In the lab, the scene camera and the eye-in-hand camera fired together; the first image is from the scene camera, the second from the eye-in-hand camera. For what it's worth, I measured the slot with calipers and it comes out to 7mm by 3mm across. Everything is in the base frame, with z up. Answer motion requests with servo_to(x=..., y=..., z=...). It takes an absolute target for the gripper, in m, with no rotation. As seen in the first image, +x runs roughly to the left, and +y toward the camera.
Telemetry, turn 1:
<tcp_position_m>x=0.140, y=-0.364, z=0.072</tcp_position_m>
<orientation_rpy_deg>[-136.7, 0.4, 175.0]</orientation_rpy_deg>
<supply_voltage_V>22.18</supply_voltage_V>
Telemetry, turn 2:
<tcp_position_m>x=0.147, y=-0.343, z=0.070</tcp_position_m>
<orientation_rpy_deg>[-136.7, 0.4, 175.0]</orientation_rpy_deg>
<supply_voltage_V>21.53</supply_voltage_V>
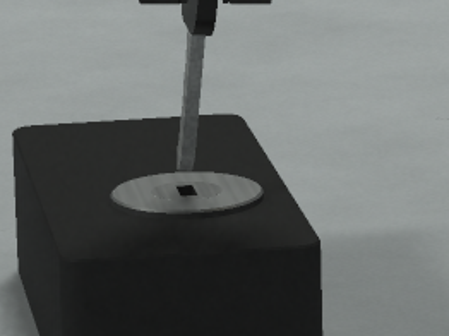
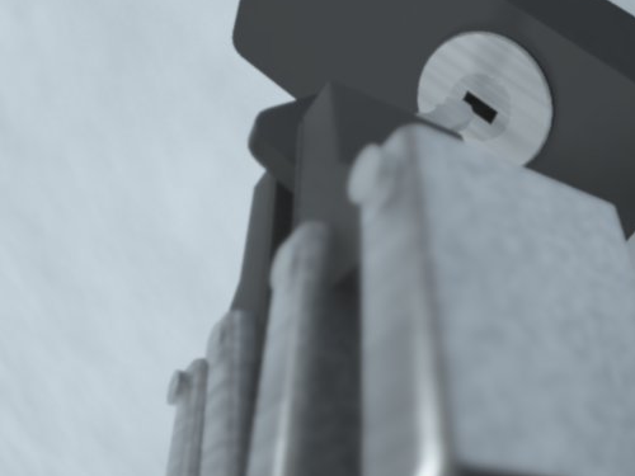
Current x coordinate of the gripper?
0.147
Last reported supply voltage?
21.53 V
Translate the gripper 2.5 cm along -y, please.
servo_to(x=0.147, y=-0.368, z=0.070)
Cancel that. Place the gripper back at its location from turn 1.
servo_to(x=0.140, y=-0.364, z=0.072)
